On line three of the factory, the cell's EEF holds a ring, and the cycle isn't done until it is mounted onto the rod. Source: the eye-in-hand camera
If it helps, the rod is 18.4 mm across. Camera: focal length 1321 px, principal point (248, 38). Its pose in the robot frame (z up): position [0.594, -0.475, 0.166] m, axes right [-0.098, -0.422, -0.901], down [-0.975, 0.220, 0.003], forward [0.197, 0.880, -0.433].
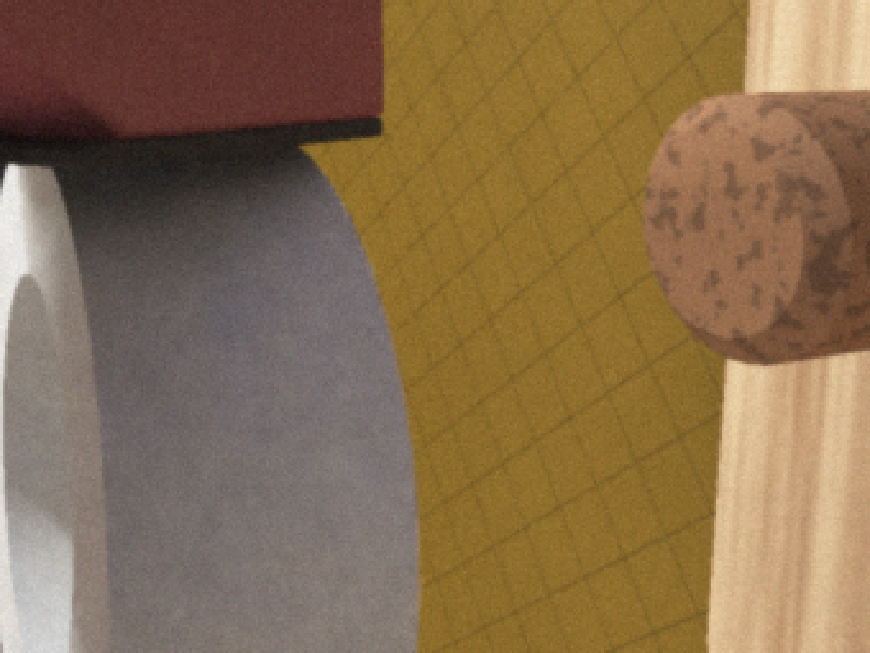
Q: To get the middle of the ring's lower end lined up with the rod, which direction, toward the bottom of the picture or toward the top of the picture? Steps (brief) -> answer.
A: Leading end at (280, 452), rod at (717, 230)
Gap along the axis ≈ 33.6 mm
Pushed straight on, it lands at (724, 383)
Its miss has a component of 153.6 px toward the bottom of the picture
Scale that way ≈ 15.28 px/mm
Offset = 153.6 / 15.28 = 10.1 mm
Answer: Up
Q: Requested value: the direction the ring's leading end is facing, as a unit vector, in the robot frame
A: [-0.03, -0.11, -0.99]
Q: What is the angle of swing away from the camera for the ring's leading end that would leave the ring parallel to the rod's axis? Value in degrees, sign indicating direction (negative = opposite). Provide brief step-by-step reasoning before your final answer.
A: Leading end at (280, 452)
10 mm back along its center line: (106, 471)
If it were straight, that would be at (113, 478)
The difference has a component of 6.9 px further from the camera
At about 6.09 px/mm, that's 6.9 / 6.09 = 1.1 mm
Its tail end leans asin(1.1 / 10) = 6° that way, so its leading end points nearer to the camera
Answer: +6
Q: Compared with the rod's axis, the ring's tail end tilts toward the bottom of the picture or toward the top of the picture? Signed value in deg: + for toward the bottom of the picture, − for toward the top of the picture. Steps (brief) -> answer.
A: Leading end at (280, 452)
10 mm back along its center line: (106, 471)
If it were straight, that would be at (113, 478)
The difference has a component of 6.4 px toward the top of the picture
At about 19.56 px/mm, that's 6.4 / 19.56 = 0.3 mm
Its tail end leans asin(0.3 / 10) = 2° that way, so its leading end points toward the bottom of the picture
Answer: -2
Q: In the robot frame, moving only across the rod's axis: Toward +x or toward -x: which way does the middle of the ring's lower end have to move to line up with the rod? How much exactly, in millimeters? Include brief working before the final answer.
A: Move toward the bottom of the picture ≈ -10.1 mm, along [-1.00, -0.05, 0.00]
Move further from the camera ≈ -2.2 mm, along [-0.05, 1.00, 0.00]
x: -10.1 × -1.0 + -2.2 × -0.05 = 10.2 mm
Answer: +x, 10.2 mm
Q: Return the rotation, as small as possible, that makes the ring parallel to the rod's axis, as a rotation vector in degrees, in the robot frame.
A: [7, -2, 0]
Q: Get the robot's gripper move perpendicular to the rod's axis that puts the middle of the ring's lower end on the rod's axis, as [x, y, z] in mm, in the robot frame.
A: [10.1, -1.7, 0.0]
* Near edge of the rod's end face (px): (799, 214)
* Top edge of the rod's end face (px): (696, 126)
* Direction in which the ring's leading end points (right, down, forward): [0.95, 0.00, 0.32]
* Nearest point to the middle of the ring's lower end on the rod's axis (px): (275, 268)
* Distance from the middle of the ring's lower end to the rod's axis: 10.3 mm
